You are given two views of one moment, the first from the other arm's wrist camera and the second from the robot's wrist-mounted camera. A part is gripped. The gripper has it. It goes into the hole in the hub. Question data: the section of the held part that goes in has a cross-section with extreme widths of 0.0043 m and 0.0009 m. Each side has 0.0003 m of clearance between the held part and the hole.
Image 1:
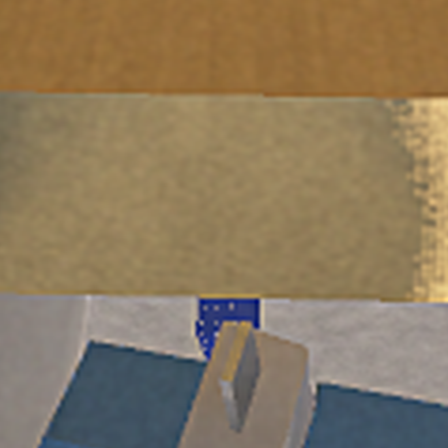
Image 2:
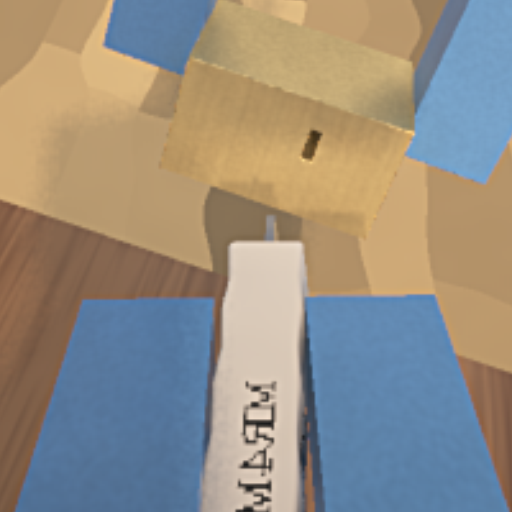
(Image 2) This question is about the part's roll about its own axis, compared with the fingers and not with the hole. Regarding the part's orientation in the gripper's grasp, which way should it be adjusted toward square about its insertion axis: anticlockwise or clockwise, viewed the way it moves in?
Clockwise
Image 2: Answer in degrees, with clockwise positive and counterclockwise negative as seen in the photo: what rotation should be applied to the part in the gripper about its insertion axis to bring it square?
+6°
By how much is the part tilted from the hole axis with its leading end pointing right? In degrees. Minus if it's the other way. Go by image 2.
-7
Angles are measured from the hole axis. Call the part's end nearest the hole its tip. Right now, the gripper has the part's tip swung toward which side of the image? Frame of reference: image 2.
Left
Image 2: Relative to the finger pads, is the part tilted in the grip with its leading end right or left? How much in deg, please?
right, 4°
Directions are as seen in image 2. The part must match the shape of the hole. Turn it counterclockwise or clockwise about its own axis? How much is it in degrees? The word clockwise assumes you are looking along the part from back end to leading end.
clockwise, 21°
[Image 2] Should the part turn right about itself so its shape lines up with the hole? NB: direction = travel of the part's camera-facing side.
yes
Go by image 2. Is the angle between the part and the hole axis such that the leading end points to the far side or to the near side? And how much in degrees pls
near side, 4°
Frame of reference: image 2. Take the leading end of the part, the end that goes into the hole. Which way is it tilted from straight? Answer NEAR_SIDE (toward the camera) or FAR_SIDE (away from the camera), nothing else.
NEAR_SIDE
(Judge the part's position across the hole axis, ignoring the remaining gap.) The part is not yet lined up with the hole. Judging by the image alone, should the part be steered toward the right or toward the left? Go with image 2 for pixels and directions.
Toward the right
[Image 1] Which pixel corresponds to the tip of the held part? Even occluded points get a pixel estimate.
(236, 350)
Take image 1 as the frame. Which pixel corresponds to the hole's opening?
(274, 194)
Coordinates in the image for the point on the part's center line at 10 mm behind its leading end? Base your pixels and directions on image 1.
(253, 436)
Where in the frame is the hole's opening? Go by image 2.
(311, 146)
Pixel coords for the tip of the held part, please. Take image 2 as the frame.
(272, 228)
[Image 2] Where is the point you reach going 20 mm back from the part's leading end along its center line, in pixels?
(260, 433)
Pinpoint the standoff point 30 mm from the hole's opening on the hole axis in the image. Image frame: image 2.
(271, 371)
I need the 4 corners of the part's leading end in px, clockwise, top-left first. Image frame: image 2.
(266, 214), (274, 214), (278, 242), (270, 242)
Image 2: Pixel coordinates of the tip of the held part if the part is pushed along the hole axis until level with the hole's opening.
(292, 138)
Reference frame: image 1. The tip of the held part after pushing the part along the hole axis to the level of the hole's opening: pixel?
(237, 195)
